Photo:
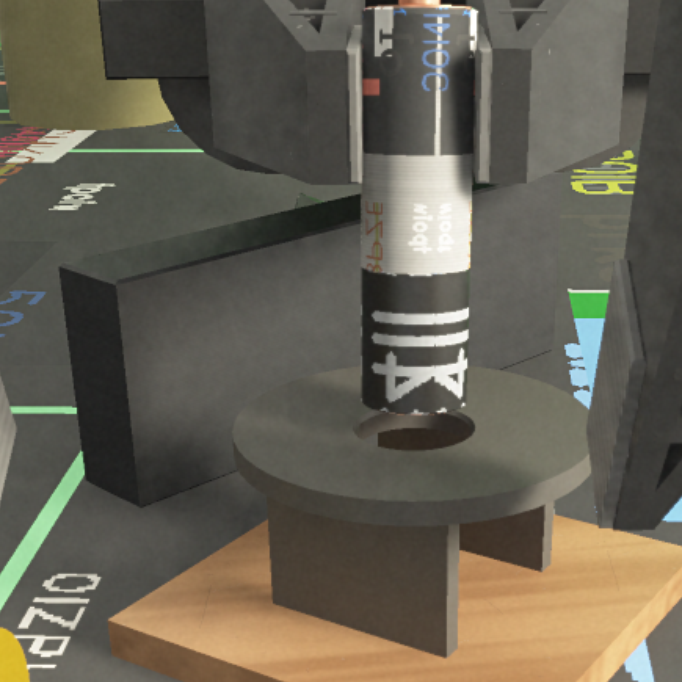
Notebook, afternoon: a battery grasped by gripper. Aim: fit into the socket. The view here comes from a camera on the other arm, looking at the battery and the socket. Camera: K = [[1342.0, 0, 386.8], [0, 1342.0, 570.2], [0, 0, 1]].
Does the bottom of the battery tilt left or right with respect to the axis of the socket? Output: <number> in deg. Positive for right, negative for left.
-1
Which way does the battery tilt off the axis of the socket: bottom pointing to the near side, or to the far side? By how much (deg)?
8 deg to the near side
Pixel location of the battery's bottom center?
(414, 403)
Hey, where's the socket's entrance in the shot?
(414, 426)
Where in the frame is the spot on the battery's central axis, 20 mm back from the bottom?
(416, 254)
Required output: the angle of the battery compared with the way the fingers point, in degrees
82
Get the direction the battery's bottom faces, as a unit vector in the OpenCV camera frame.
[-0.01, 0.94, 0.35]
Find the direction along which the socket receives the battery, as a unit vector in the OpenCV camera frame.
[0.01, 0.88, 0.47]
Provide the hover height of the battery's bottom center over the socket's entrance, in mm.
3.4
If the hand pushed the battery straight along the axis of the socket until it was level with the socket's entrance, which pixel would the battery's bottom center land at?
(414, 426)
